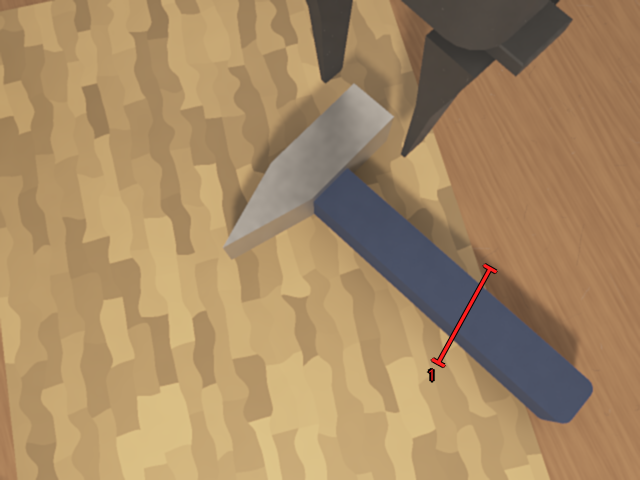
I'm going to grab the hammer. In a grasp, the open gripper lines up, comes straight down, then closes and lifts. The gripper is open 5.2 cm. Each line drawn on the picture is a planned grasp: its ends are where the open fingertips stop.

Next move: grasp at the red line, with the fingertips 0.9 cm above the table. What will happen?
It swings in the fingers, since they grip too far from its center of mass.

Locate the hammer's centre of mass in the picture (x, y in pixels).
(326, 177)
